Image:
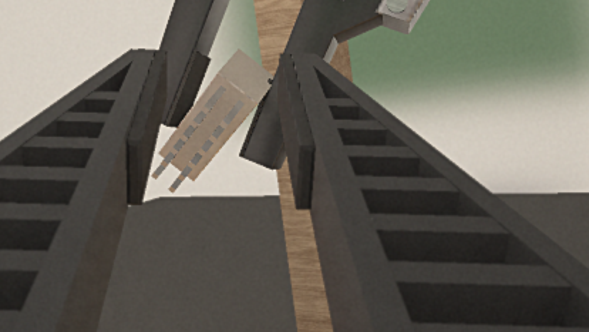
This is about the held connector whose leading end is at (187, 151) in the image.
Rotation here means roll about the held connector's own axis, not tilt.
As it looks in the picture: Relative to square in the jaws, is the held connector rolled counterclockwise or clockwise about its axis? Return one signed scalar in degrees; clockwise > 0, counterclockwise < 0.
21
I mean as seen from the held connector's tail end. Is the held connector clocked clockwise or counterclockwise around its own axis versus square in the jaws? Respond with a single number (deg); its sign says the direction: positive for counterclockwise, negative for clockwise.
21
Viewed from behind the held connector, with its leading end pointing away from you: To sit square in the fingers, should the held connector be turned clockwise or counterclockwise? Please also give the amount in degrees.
21 deg clockwise
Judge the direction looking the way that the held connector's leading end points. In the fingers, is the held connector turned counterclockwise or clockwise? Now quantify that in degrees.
21 deg counterclockwise
